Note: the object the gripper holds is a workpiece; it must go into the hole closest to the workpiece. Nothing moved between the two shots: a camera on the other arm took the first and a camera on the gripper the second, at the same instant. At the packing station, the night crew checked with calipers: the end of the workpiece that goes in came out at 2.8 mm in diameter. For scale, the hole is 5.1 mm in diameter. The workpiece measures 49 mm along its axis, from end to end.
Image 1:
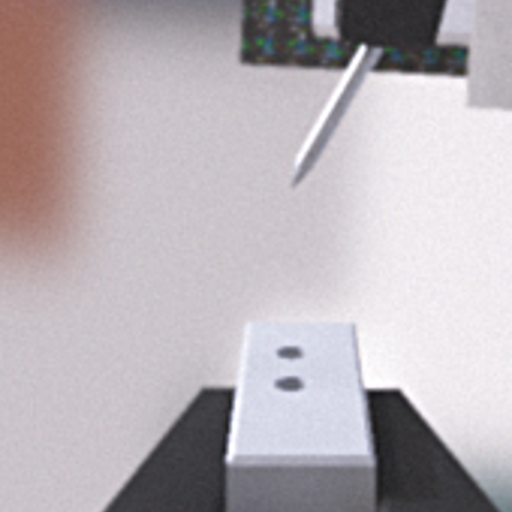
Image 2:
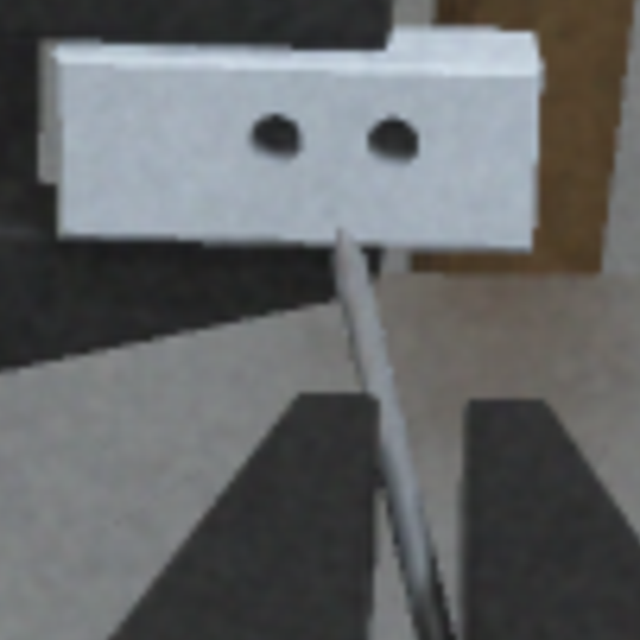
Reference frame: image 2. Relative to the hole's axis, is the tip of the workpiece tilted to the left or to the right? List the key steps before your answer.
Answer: Tip at x=340, y=225
30 mm back along its center line: x=408, y=520
If it were straight, that would be at x=320, y=349
The difference has a component of 84.7 px to the right
At about 13.82 px/mm, that's 84.7 / 13.82 = 6.1 mm
Its tail end leans asin(6.1 / 30) = 12° that way, so its tip points to the left
=> left
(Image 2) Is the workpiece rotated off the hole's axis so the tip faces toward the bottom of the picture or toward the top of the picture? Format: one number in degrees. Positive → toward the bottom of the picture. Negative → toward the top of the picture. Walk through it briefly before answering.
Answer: Tip at x=340, y=225
30 mm back along its center line: x=408, y=520
If it were straight, that would be at x=320, y=349
The difference has a component of 196.5 px toward the bottom of the picture
At about 12.84 px/mm, that's 196.5 / 12.84 = 15.3 mm
Its tail end leans asin(15.3 / 30) = 31° that way, so its tip points toward the top of the picture
=> -31
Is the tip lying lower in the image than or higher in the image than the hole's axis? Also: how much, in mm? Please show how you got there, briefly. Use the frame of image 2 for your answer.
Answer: Tip at x=340, y=225, hole at x=393, y=143
Gap along the axis ≈ 27.7 mm
Pushed straight in, it lands at x=353, y=143
Its miss has a component of 0.3 px toward the top of the picture
Scale that way ≈ 9.96 px/mm
Offset = 0.3 / 9.96 = 0.0 mm
=> 0.0 mm
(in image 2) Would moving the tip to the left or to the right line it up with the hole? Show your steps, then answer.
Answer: Tip at x=340, y=225, hole at x=393, y=143
Gap along the axis ≈ 27.7 mm
Pushed straight in, it lands at x=353, y=143
Its miss has a component of 39.9 px to the left
Scale that way ≈ 10.29 px/mm
Offset = 39.9 / 10.29 = 3.9 mm
=> right
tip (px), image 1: x=291, y=187
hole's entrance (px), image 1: x=291, y=352
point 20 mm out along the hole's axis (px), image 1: x=291, y=231
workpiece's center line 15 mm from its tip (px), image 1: x=343, y=97
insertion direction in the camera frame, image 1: [0.00, 0.95, 0.32]
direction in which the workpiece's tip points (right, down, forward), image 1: [-0.51, 0.86, 0.07]
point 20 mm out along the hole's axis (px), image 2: x=388, y=200
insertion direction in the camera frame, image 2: [0.03, -0.27, 0.96]
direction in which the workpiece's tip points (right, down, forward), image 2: [-0.18, -0.72, 0.67]
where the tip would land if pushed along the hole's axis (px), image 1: x=291, y=362
